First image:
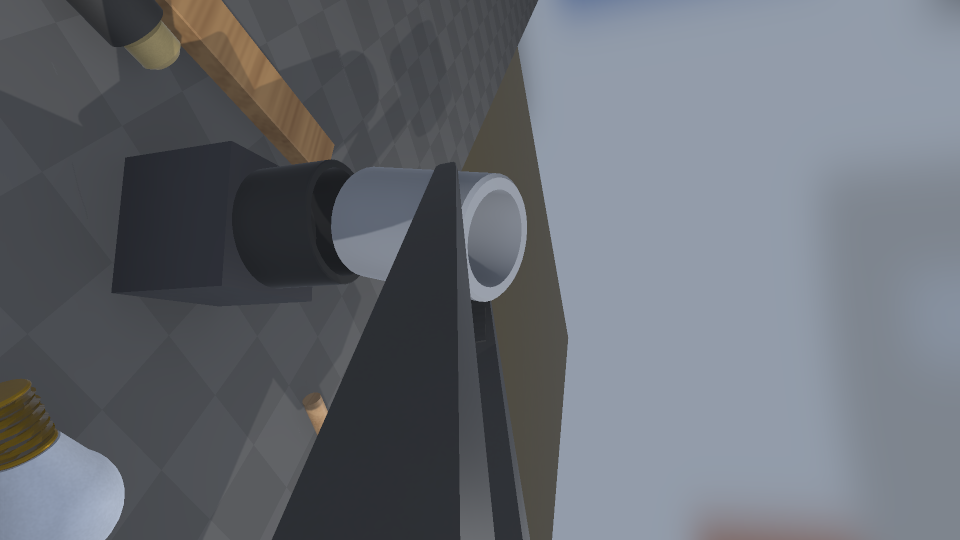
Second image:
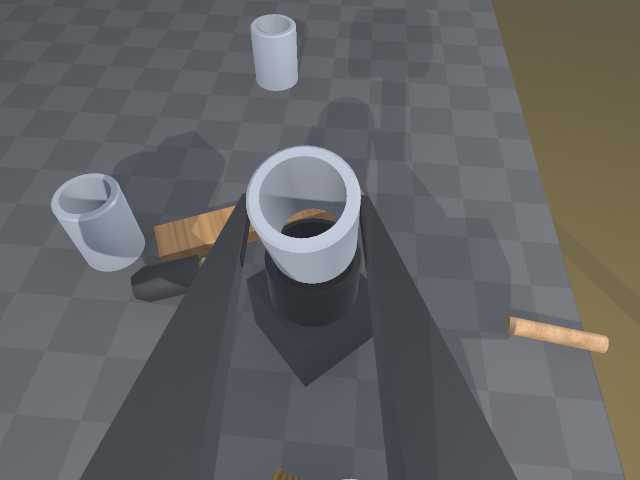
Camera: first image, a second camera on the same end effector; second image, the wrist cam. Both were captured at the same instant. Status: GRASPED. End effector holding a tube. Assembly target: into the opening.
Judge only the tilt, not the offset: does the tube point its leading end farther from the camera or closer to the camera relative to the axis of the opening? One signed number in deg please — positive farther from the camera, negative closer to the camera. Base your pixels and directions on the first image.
19

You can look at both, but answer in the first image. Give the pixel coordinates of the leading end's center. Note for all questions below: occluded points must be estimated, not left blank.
(374, 222)

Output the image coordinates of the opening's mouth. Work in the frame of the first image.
(342, 222)

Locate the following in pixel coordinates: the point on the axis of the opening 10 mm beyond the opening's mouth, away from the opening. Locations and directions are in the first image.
(367, 219)

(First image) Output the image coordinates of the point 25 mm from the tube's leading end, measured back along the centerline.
(430, 230)

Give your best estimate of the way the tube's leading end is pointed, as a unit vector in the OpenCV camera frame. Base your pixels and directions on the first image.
[-0.82, -0.15, 0.55]

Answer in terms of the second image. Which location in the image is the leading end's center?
(312, 240)

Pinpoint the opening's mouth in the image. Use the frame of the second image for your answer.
(313, 254)

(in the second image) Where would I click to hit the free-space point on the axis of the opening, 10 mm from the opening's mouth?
(312, 241)

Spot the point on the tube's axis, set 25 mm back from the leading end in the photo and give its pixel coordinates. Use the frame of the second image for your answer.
(308, 221)

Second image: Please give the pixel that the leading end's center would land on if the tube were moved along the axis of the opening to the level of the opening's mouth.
(313, 258)

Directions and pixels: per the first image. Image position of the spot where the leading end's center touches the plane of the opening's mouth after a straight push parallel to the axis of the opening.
(340, 225)
